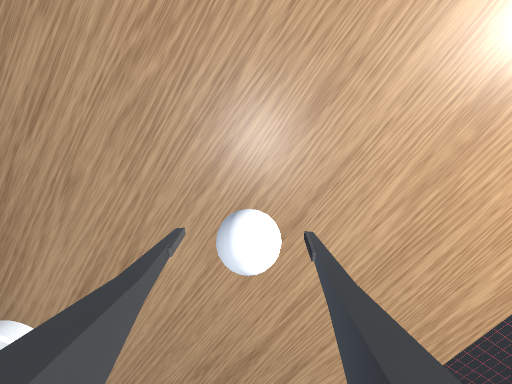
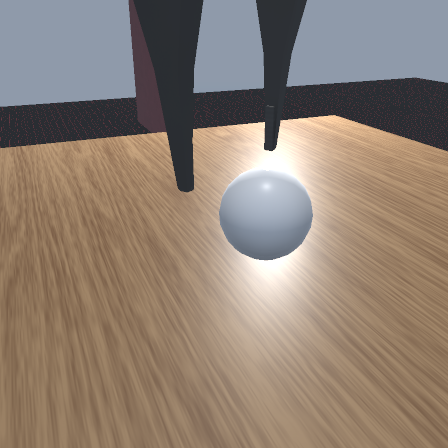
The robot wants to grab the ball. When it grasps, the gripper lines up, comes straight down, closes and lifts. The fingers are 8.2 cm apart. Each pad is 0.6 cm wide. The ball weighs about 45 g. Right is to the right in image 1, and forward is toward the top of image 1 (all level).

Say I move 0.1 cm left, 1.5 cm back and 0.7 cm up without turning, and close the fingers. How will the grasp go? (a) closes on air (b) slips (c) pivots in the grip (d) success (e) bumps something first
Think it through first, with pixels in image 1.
Open fingertips: (182, 254) and (302, 258)
Their height above the table: 5.7 cm
Way in: clear.
Between the pads: nothing. They close 0.4 cm short of it.
Answer: a

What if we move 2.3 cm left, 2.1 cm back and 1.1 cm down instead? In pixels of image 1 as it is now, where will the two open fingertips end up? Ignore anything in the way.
(162, 247) and (269, 251)

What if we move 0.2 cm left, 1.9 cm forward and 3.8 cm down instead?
(194, 188) and (295, 190)

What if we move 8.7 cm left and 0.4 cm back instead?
(63, 235) and (179, 238)

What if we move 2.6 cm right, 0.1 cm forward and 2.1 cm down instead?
(226, 217) and (332, 220)
